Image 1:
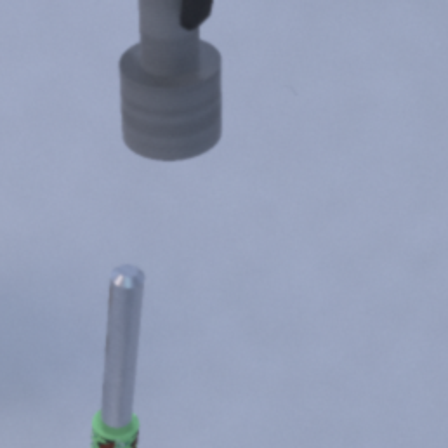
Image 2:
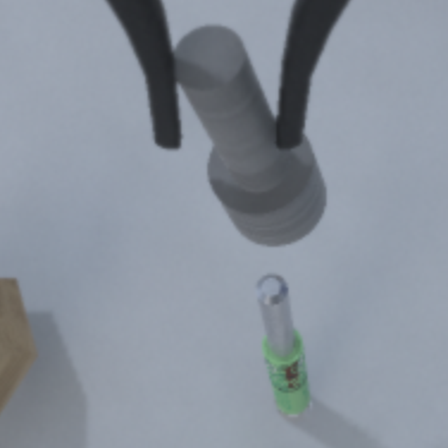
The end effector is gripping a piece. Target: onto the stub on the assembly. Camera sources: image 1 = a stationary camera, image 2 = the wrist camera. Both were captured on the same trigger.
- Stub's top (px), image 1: (128, 270)
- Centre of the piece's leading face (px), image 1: (171, 134)
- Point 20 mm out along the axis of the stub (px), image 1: (135, 173)
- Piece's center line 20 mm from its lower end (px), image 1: (168, 15)
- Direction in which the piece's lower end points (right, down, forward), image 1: [0.11, 0.75, 0.66]
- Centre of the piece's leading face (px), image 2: (277, 199)
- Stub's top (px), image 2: (271, 287)
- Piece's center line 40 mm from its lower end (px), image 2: (209, 61)
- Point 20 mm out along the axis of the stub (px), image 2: (262, 244)
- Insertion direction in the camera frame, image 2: [0.08, 0.46, 0.88]
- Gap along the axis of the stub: 27 mm
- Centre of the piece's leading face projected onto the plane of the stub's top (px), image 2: (286, 261)
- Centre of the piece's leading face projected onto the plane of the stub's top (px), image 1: (159, 266)

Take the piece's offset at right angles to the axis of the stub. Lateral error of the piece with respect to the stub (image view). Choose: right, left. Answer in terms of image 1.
Right

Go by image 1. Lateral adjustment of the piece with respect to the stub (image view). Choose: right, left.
Left

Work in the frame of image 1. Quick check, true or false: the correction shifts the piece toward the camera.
True

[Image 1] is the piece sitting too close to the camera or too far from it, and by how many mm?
too far from the camera, 2 mm

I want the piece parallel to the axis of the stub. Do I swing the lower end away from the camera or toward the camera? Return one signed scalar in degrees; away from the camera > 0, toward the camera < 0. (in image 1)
5

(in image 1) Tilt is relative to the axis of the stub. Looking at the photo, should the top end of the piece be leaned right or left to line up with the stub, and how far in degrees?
Right, 6°

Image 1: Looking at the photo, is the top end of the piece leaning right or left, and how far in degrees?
Left, 6°
